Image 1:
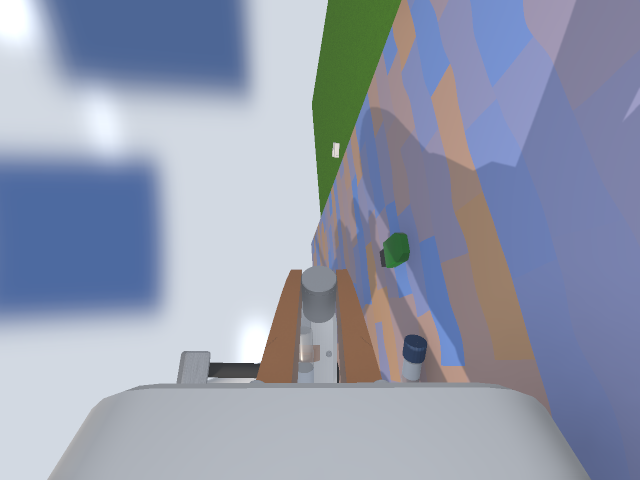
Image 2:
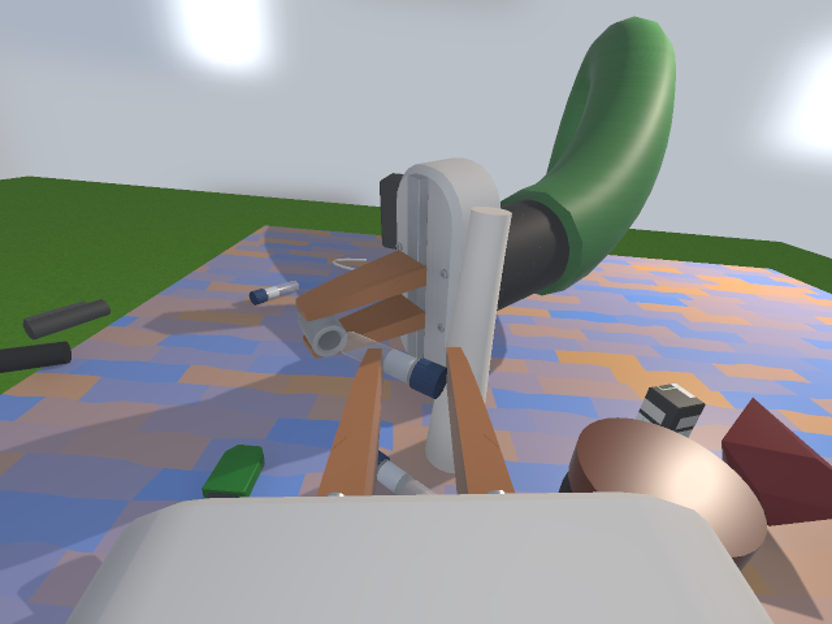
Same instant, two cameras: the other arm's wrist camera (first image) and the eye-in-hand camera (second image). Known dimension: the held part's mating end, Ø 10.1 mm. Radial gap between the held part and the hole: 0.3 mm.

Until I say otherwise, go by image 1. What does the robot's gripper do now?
Tilt the held part's back end 29 degrees away from the viewer, pivoting on its tip. Shift the held part 9 mm to the right and 3 mm away from the viewer. Then guide it straight in.
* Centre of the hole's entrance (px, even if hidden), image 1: (319, 309)
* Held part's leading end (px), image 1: (303, 330)
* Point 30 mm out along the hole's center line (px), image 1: (319, 341)
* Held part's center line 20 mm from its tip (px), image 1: (304, 363)
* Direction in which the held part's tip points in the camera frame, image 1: [-0.02, -0.98, -0.18]
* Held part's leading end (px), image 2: (346, 341)
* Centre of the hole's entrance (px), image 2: (330, 342)
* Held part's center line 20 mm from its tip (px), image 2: (385, 359)
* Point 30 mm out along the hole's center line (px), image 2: (356, 382)
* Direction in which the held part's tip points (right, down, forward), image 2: [-0.86, -0.31, 0.41]
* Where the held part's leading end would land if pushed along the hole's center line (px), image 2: (335, 325)
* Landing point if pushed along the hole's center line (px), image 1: (302, 314)
